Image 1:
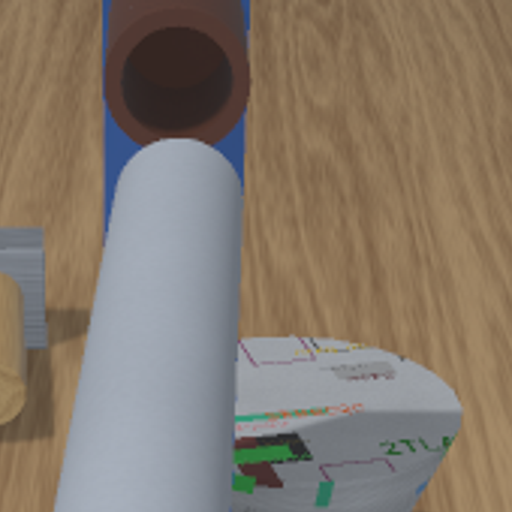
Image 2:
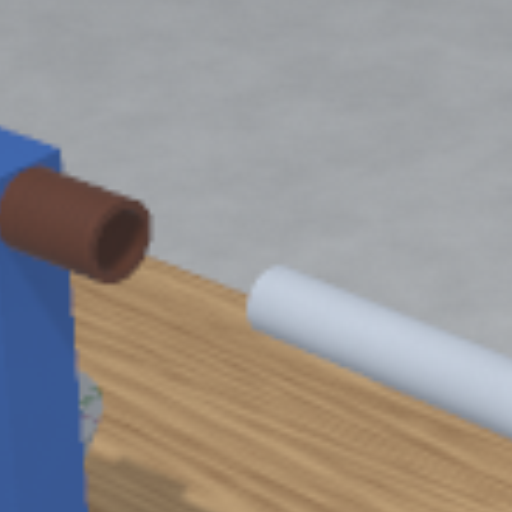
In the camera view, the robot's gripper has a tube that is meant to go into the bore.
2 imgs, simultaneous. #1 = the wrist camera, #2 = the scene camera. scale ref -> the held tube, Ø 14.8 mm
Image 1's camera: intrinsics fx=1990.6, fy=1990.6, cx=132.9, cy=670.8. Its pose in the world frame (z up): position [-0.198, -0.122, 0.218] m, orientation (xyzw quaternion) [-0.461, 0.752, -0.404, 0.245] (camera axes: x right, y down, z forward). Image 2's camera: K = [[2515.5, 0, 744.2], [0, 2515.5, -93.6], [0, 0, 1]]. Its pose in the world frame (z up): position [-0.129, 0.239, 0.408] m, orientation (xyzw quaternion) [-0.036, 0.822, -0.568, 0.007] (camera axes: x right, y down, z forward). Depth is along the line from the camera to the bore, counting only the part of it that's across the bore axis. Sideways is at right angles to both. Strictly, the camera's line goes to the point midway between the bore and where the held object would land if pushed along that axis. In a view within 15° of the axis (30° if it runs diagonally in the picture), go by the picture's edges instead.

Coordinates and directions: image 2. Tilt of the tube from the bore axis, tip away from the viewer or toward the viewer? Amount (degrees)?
away, 2.2°
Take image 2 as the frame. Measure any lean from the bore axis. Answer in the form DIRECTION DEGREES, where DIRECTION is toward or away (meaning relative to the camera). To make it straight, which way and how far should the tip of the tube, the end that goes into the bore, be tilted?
toward 2.2
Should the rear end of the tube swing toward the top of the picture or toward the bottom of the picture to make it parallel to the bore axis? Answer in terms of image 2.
up
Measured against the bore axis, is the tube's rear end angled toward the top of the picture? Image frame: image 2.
no
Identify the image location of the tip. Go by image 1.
(179, 201)
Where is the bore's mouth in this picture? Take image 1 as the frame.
(177, 83)
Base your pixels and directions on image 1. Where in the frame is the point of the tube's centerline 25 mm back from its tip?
(169, 285)
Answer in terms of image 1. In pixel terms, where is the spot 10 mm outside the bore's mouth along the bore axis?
(177, 106)
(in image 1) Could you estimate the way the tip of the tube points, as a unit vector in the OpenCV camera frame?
[0.06, -0.55, 0.83]
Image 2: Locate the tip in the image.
(271, 298)
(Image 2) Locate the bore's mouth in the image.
(120, 242)
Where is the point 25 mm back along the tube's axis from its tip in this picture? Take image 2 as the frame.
(358, 334)
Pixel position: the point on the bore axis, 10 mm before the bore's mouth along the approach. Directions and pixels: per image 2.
(153, 254)
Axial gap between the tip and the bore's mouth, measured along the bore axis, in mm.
44 mm
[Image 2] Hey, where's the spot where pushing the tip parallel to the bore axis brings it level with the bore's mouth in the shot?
(120, 241)
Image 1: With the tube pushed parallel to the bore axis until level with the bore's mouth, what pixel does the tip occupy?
(177, 82)
